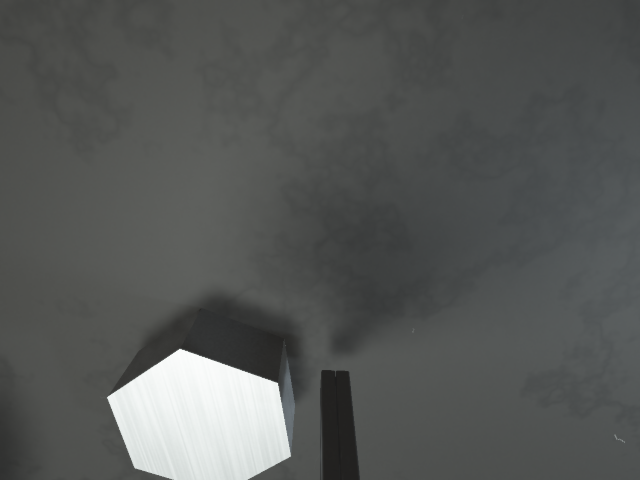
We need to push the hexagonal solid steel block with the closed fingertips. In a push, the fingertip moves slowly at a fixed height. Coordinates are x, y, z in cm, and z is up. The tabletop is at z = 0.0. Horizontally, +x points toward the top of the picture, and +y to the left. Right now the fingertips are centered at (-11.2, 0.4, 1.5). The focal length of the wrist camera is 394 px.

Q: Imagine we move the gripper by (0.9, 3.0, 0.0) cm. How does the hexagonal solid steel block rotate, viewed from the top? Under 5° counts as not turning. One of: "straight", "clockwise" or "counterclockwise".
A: counterclockwise

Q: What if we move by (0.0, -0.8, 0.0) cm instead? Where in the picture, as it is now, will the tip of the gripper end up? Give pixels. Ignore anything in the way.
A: (356, 379)
